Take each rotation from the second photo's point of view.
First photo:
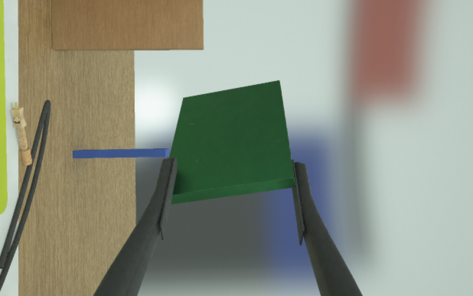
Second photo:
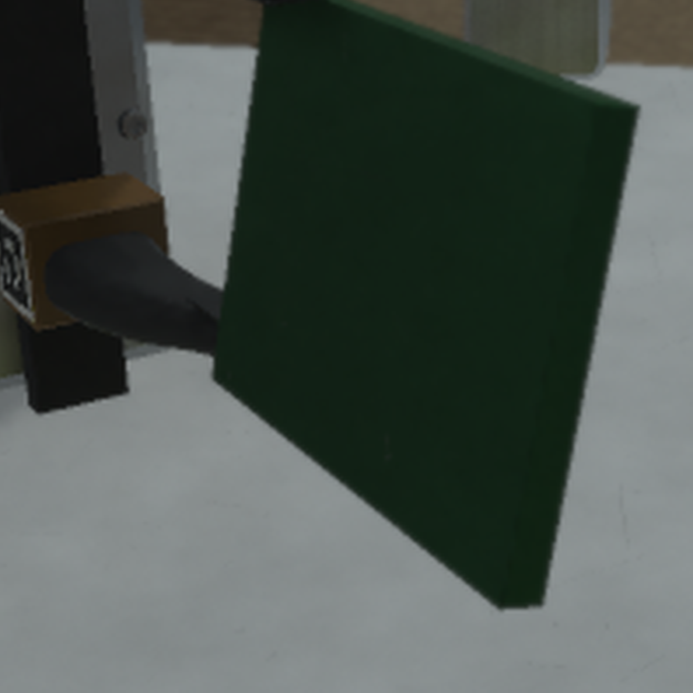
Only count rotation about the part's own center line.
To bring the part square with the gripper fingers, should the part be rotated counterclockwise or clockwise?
counterclockwise

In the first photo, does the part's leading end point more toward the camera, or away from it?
away
